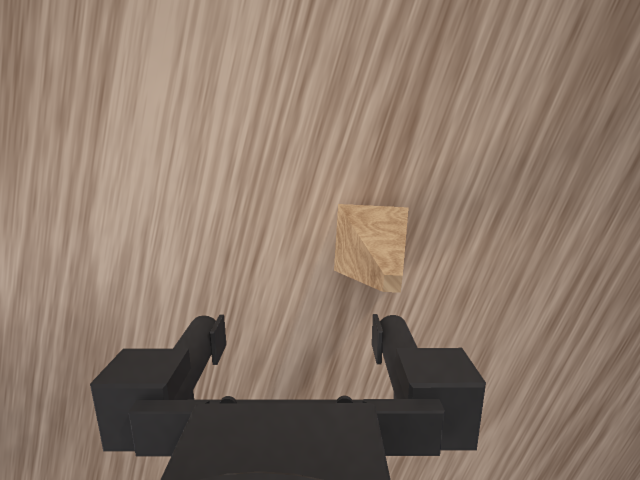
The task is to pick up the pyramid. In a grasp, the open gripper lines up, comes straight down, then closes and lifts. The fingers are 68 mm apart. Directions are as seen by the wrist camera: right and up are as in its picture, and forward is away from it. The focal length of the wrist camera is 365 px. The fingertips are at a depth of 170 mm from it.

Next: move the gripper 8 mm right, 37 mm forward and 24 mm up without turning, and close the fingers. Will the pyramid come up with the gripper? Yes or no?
No
